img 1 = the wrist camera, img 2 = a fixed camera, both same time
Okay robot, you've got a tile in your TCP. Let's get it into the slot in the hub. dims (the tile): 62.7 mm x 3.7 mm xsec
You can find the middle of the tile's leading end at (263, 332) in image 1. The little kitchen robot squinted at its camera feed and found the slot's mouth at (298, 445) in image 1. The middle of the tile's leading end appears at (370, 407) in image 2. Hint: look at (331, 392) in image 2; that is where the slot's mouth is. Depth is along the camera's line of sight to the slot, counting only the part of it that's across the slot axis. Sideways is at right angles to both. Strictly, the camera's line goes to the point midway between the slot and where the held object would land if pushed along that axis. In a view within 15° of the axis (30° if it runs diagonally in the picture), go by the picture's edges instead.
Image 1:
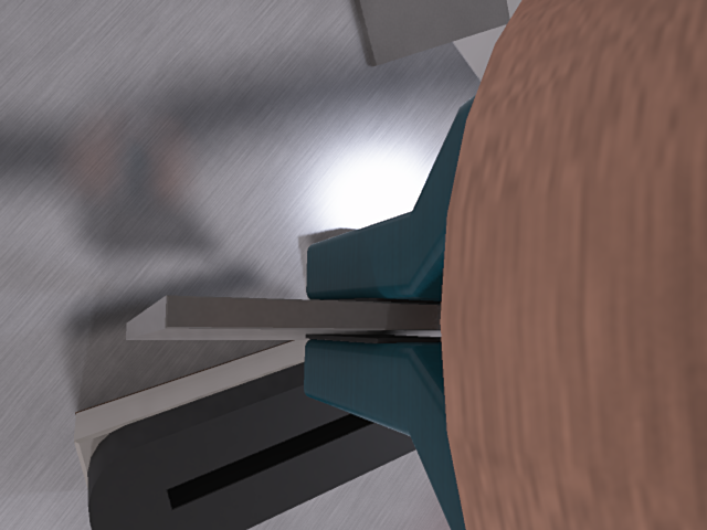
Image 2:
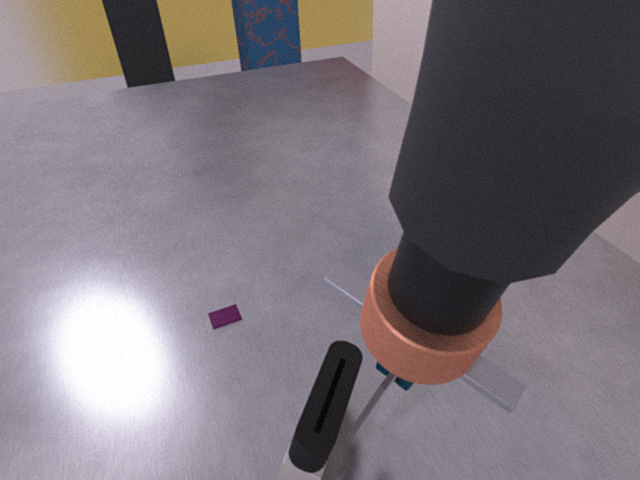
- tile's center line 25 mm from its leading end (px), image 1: (297, 328)
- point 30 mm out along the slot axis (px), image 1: (349, 475)
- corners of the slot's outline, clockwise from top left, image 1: (166, 490), (402, 392), (407, 408), (172, 509)
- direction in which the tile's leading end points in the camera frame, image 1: [-0.42, 0.13, 0.90]
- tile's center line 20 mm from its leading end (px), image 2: (379, 394)
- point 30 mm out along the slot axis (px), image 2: (340, 369)
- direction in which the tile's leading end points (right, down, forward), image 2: [-0.24, 0.70, 0.67]
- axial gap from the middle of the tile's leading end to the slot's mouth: 0 mm
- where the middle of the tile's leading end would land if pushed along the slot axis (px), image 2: (370, 408)
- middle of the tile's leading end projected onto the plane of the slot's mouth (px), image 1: (263, 332)
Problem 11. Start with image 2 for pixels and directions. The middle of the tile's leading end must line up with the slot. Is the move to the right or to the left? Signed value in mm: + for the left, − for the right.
+29
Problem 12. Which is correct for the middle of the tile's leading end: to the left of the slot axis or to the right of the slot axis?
right
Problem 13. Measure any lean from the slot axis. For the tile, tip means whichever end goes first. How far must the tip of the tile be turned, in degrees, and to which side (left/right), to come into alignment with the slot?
3 degrees, right
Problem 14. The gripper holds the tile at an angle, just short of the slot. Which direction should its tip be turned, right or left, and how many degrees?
Right, 3 degrees
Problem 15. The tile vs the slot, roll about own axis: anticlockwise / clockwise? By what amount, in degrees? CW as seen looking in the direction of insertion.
18° clockwise
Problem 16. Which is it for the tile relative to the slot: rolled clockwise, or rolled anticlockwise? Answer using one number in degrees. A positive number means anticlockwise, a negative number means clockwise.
-18
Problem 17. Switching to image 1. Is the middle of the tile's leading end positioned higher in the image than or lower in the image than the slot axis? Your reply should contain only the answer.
higher
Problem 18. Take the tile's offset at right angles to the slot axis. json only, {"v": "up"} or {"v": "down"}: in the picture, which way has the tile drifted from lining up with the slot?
{"v": "up"}
